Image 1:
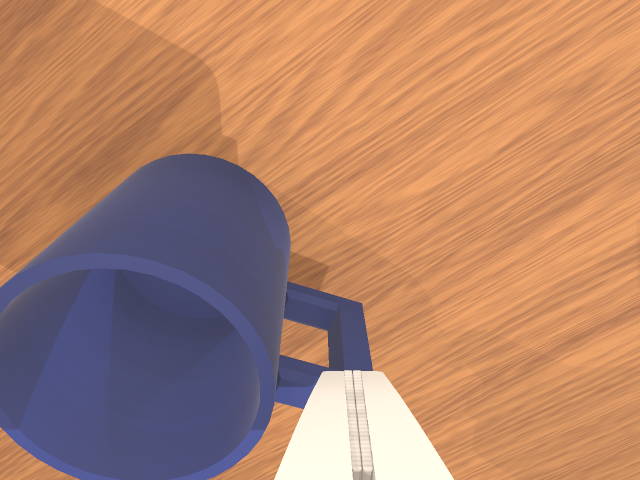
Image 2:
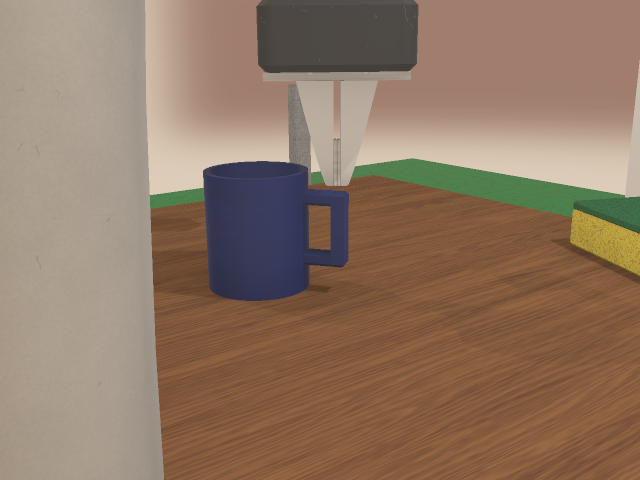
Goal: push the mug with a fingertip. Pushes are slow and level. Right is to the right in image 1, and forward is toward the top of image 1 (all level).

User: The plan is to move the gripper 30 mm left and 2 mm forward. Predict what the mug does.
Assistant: It slides along with almost no turn.

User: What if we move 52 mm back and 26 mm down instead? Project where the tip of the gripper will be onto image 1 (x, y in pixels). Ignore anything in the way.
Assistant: (343, 445)

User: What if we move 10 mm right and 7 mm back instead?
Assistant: (388, 398)

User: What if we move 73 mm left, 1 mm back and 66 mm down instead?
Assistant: (148, 264)

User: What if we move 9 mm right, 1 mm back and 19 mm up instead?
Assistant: (396, 435)

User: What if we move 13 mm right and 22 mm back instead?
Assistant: (395, 438)

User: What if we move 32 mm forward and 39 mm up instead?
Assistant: (374, 383)

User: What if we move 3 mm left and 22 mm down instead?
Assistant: (335, 327)
